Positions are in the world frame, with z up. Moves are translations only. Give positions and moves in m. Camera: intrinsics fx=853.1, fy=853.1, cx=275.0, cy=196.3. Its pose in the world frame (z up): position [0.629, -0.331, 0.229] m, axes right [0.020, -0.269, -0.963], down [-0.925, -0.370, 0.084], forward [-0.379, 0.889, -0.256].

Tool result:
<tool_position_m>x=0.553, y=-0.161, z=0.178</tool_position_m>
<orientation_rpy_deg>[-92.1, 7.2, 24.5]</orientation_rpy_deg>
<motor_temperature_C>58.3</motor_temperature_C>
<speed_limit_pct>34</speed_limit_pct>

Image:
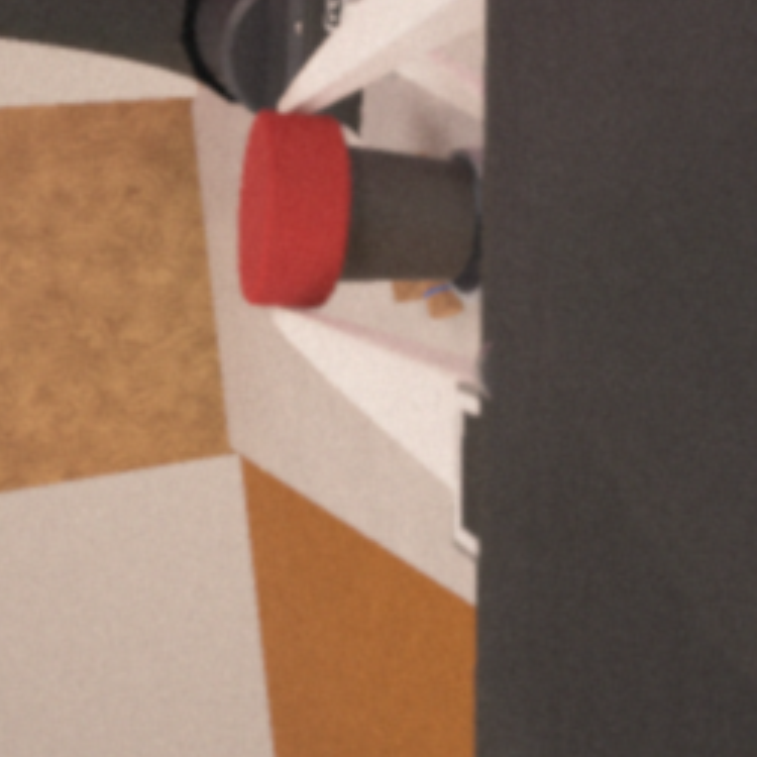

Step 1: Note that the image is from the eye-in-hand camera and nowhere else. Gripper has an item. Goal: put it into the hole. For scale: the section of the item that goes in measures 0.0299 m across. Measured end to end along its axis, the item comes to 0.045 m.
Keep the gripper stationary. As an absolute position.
x=0.553, y=-0.161, z=0.178
